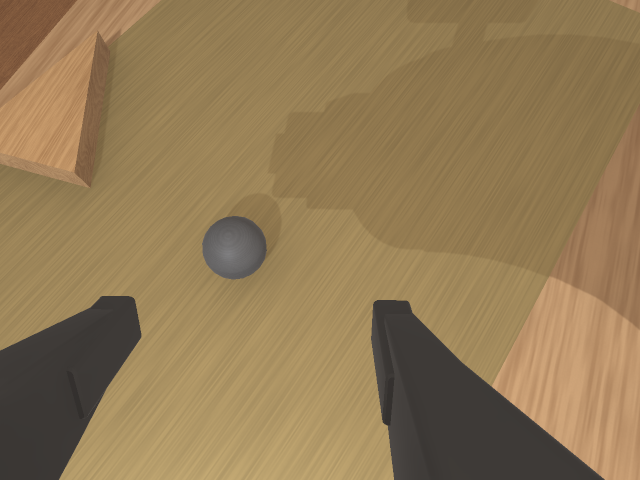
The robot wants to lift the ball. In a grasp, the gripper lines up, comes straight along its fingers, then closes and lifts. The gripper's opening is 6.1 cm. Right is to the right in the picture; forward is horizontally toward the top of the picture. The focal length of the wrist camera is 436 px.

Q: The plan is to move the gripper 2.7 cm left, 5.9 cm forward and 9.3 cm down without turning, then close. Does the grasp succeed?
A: Yes

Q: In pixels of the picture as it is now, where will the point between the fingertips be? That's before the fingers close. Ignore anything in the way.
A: (236, 243)

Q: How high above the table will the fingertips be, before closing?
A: 2.1 cm

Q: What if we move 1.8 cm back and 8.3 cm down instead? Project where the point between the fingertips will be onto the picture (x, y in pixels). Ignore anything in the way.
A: (282, 402)

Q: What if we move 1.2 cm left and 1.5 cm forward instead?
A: (215, 264)
